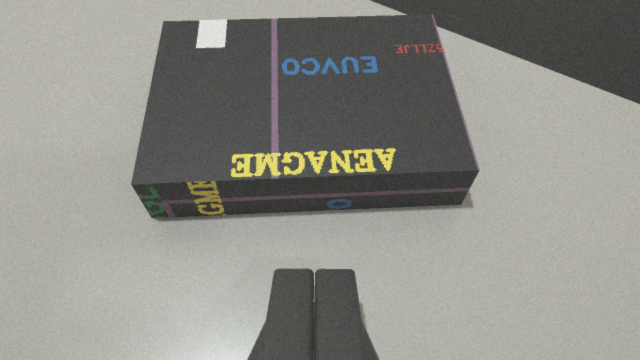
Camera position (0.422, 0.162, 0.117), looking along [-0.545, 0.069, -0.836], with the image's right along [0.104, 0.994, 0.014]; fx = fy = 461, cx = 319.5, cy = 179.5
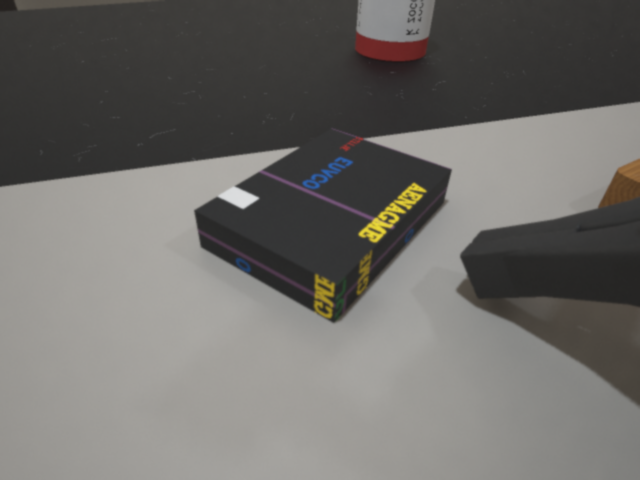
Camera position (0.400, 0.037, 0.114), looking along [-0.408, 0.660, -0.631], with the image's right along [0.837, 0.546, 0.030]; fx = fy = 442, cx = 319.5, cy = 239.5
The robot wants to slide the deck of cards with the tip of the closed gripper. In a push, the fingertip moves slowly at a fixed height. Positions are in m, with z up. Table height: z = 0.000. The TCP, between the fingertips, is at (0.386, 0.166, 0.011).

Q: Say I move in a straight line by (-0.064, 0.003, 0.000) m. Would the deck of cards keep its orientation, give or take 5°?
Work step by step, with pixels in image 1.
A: The push goes from (314, 301) to (302, 99).
In image 1, it goes mostly up.
The center of mass is at (303, 107). Projected to the push's height, it's at (303, 102).
The push's line passes through the center of mass.
Pushing up, through the center of mass, slides it with almost no turn.
Answer: Yes

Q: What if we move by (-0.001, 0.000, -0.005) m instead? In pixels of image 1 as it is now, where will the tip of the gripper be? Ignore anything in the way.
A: (313, 305)
